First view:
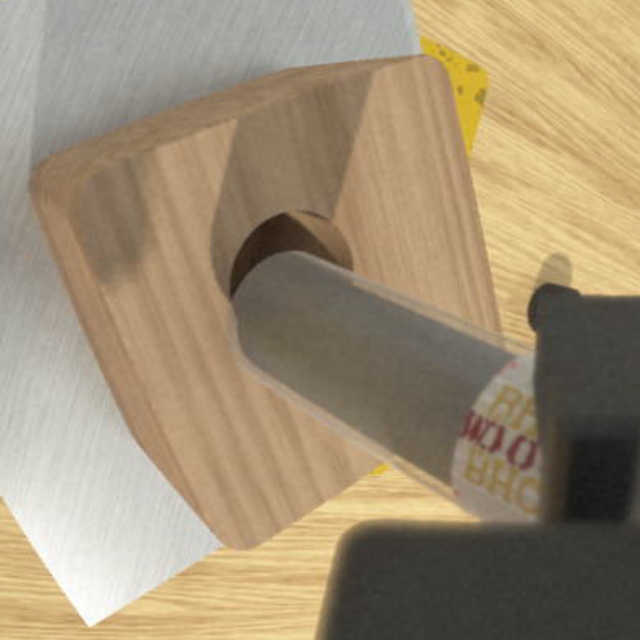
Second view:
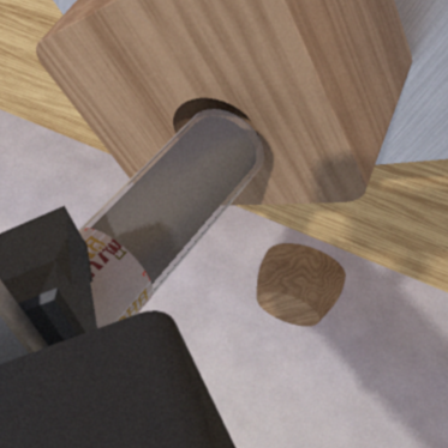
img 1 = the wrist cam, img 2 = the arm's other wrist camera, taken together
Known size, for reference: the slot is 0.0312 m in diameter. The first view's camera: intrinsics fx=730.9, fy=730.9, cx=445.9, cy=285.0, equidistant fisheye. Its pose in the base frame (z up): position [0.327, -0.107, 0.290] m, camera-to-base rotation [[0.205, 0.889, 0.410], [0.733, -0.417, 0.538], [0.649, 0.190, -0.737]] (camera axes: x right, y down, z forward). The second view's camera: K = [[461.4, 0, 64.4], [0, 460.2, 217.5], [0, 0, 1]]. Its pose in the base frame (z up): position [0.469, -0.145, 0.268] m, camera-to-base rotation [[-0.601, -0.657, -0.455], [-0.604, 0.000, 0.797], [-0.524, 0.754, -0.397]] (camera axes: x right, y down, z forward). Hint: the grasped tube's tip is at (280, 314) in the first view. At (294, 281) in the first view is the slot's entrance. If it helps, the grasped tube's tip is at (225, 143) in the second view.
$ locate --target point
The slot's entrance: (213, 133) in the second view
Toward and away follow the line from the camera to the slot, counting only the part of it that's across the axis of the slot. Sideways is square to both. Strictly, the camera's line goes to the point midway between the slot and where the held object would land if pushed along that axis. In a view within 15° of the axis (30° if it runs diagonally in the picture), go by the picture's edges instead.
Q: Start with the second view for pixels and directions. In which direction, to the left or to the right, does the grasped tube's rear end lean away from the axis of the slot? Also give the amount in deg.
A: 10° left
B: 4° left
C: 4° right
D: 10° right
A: A
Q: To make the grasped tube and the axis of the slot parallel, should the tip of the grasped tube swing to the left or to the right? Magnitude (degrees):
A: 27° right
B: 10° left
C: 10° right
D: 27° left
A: B
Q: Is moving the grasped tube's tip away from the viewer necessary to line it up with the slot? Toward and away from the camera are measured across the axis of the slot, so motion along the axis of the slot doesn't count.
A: yes
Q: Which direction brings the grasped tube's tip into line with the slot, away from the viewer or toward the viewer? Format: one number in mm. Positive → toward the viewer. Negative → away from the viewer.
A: -8
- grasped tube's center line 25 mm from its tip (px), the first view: (361, 358)
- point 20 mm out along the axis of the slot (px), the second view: (190, 173)
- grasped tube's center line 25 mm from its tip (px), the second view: (182, 190)
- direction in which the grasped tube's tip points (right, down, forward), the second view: [0.67, -0.64, 0.39]
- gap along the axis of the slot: 9 mm
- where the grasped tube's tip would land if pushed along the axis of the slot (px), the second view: (235, 125)
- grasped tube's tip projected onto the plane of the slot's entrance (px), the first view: (261, 305)
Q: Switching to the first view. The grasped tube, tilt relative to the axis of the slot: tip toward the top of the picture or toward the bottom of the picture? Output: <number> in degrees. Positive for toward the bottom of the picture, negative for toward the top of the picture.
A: -2
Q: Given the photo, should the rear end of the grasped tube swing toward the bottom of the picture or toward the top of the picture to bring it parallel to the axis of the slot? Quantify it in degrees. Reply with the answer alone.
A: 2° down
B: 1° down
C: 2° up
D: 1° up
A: C
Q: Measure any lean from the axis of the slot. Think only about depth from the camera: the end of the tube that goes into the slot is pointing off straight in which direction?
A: Toward the camera
